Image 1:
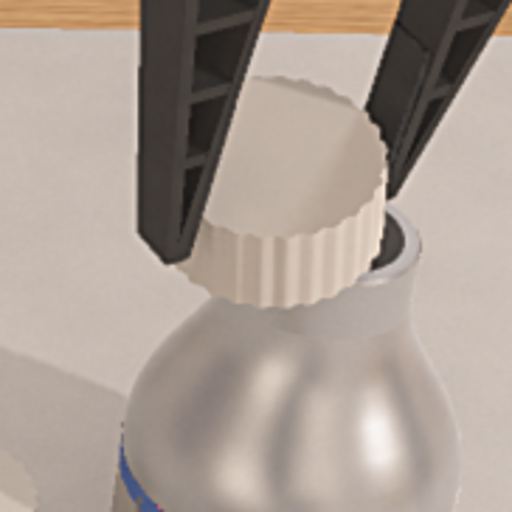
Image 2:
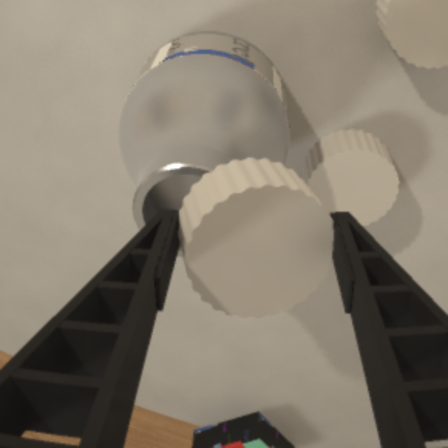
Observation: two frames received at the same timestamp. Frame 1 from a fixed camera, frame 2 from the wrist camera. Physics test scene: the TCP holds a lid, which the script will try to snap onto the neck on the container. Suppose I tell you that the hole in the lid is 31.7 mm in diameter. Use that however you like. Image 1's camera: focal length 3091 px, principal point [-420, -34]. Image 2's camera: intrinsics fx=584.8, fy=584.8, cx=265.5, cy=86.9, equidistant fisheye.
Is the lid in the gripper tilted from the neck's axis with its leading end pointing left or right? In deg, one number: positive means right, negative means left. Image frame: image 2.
-13

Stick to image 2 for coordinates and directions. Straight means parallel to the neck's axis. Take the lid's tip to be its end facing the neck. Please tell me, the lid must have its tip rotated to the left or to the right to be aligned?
To the right.

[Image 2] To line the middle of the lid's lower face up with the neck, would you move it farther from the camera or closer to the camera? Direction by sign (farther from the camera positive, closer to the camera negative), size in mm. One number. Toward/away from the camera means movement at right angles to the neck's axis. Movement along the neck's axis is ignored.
4.7

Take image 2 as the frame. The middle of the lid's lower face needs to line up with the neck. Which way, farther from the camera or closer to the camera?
farther

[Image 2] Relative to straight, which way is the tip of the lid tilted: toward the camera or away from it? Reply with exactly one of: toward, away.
away

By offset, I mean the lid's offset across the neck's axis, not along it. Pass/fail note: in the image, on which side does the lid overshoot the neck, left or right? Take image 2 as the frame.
Right
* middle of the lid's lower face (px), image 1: [269, 225]
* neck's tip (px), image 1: [327, 230]
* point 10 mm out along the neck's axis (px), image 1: [335, 179]
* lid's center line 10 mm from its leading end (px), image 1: [270, 182]
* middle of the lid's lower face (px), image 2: [247, 223]
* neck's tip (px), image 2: [189, 215]
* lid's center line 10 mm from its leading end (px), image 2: [256, 242]
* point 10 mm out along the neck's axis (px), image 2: [185, 237]
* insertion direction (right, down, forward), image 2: [-0.01, -0.38, 0.92]
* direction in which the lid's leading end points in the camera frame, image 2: [-0.25, -0.25, 0.94]
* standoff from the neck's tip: 7.3 mm
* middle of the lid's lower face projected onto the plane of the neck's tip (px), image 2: [247, 206]
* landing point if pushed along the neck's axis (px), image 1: [263, 262]

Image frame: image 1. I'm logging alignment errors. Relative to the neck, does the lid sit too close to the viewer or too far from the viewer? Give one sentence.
It sits too close to the viewer.

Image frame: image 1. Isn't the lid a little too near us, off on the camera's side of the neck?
Yes
